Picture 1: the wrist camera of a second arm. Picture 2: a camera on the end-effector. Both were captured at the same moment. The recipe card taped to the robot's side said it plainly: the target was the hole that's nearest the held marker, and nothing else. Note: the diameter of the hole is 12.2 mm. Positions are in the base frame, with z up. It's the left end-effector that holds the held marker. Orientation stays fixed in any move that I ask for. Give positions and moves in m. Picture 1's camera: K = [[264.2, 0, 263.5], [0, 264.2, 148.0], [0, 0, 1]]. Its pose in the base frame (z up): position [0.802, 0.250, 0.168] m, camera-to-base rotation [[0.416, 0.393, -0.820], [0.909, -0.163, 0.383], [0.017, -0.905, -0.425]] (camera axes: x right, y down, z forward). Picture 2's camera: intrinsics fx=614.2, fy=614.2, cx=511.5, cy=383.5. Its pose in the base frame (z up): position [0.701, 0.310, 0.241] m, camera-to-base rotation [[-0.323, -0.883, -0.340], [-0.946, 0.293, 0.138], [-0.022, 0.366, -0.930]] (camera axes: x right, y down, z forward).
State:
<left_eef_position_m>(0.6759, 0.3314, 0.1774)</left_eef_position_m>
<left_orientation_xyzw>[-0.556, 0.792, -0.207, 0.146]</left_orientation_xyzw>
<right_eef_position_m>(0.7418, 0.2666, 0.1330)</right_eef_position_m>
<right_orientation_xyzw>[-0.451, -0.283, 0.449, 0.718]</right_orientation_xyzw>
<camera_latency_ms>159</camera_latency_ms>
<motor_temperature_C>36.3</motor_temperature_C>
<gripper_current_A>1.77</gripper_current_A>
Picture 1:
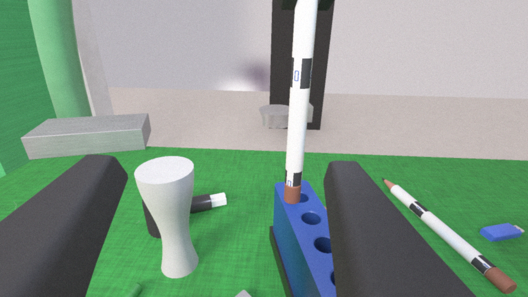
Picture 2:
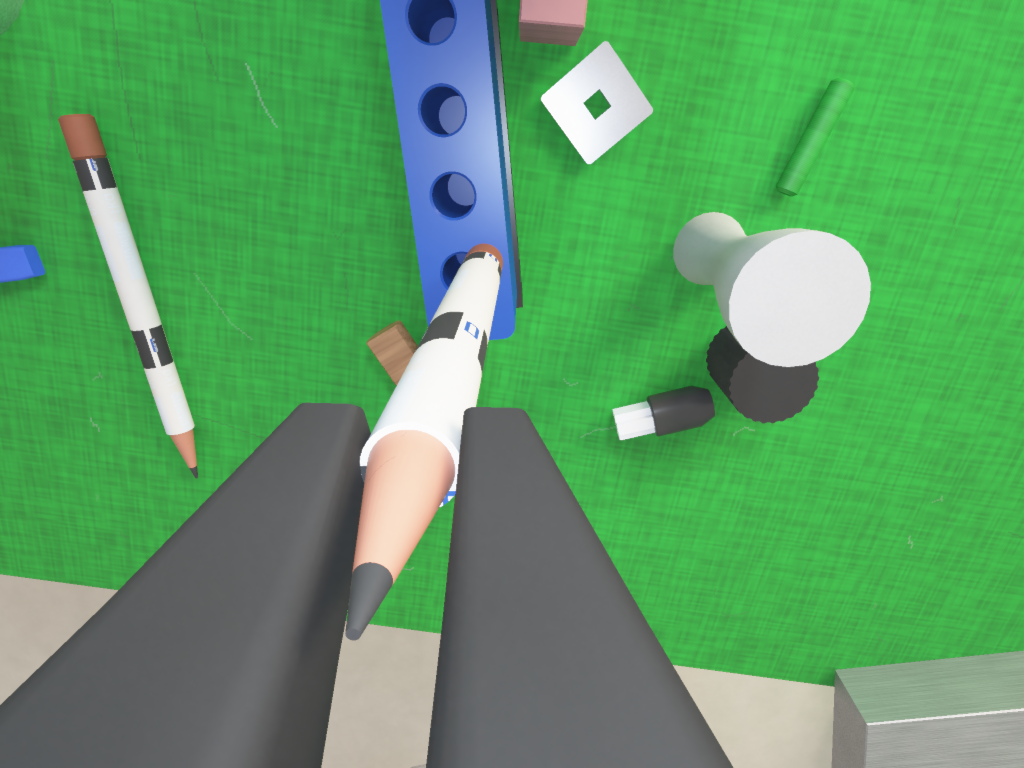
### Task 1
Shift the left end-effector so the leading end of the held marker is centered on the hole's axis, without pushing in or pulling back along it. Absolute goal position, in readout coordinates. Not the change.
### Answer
(0.6745, 0.3389, 0.1774)
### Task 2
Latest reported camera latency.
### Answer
159 ms
